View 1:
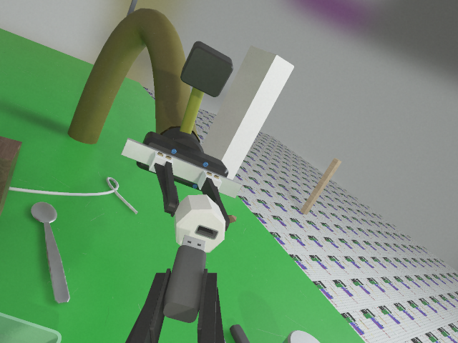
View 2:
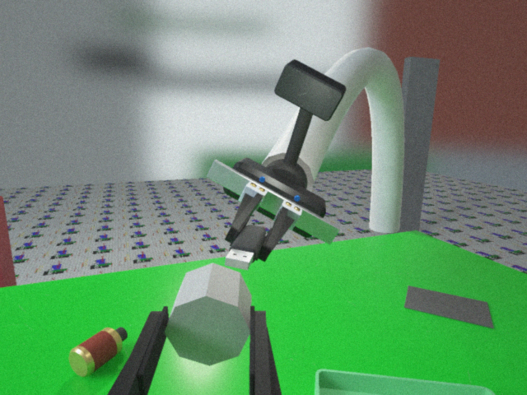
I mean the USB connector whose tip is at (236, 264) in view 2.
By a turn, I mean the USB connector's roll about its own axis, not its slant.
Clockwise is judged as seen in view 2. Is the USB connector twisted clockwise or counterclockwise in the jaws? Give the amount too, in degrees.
19° counterclockwise
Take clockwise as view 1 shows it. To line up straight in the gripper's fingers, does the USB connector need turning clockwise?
no
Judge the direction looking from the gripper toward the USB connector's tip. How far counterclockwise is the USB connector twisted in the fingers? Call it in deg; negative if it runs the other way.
-19
